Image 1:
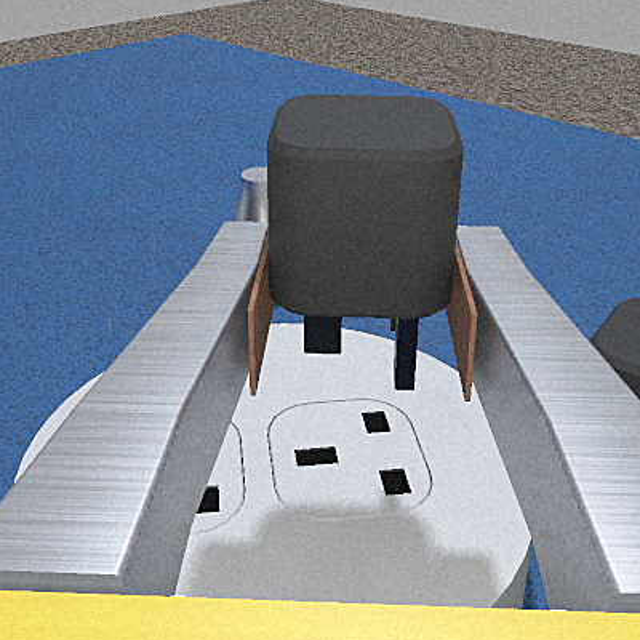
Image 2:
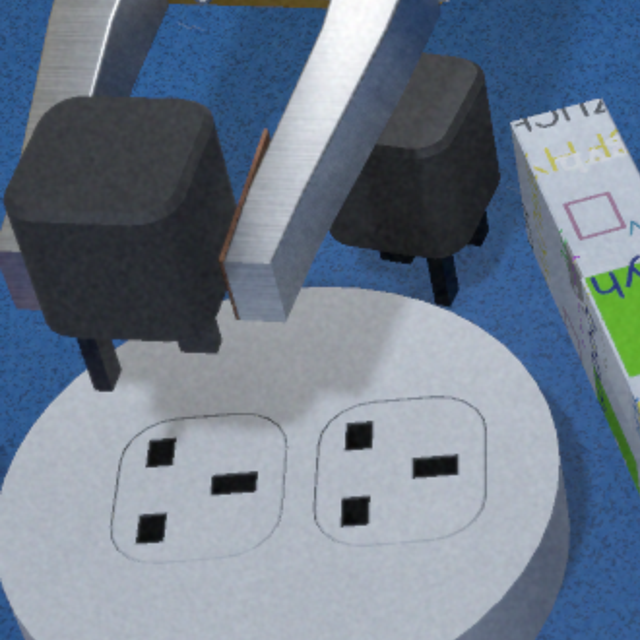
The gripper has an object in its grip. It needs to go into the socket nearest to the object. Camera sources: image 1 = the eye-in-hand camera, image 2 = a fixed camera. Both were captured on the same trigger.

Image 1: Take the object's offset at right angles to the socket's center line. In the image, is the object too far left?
No
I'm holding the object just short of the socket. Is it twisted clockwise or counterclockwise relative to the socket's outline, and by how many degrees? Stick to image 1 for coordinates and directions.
Clockwise, 10.5 degrees.
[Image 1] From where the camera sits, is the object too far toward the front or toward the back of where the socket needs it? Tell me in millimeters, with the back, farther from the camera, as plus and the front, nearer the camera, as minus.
-8 mm
